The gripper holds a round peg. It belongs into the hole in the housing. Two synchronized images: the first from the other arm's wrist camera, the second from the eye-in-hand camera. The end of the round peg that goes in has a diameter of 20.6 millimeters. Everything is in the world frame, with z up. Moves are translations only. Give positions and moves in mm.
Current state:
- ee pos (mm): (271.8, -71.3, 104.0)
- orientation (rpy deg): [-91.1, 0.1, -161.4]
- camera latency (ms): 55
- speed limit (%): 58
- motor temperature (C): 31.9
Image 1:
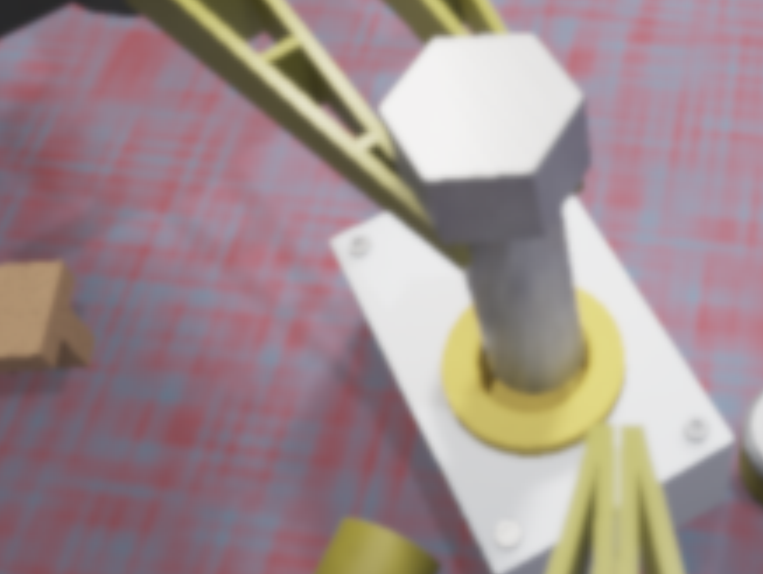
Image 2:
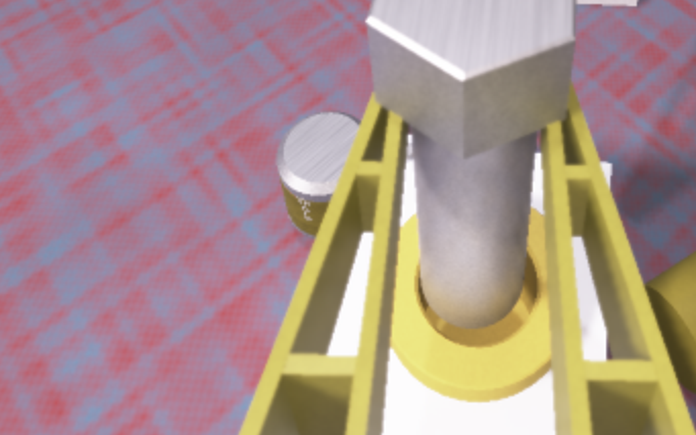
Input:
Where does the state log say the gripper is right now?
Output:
(271.8, -71.3, 104.0)
